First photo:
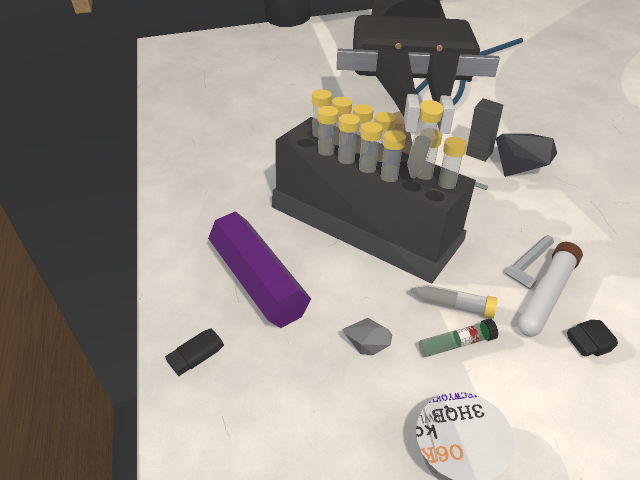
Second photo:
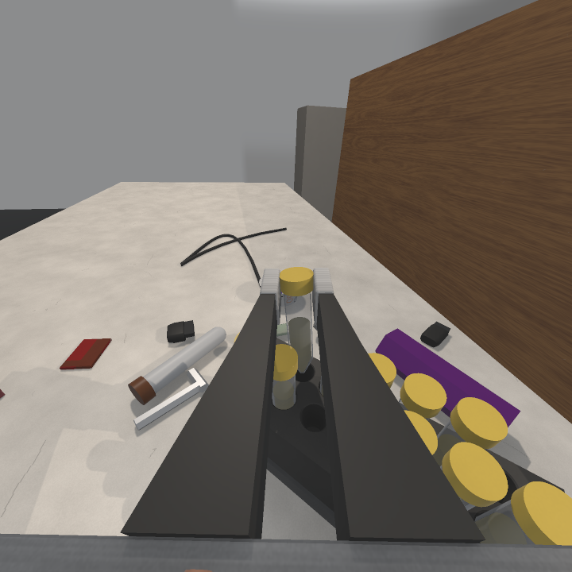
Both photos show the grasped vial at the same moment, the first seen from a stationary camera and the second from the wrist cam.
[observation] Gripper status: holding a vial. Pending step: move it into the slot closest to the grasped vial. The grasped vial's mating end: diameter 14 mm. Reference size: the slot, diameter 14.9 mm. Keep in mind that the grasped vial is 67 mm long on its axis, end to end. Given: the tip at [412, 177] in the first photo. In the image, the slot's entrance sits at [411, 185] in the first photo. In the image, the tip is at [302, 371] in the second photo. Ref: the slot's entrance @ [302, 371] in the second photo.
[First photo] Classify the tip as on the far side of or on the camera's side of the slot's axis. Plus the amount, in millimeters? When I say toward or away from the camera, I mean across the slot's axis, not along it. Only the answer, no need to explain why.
far side, 3.7 mm
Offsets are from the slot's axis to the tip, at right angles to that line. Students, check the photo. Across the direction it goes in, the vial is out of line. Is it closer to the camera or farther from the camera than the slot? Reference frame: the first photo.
Farther
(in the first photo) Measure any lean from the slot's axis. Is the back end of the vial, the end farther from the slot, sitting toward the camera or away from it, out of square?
Toward the camera
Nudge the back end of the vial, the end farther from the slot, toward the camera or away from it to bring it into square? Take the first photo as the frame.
Away from it
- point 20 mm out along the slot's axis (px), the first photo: [415, 164]
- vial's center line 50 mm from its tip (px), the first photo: [426, 126]
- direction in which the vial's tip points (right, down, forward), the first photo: [-0.08, 0.65, 0.76]
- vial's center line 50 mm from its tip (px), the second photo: [298, 303]
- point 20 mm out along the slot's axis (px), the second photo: [303, 351]
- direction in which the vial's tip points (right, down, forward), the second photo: [0.07, 0.87, 0.49]
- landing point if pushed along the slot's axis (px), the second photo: [302, 376]
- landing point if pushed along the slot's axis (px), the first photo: [412, 182]
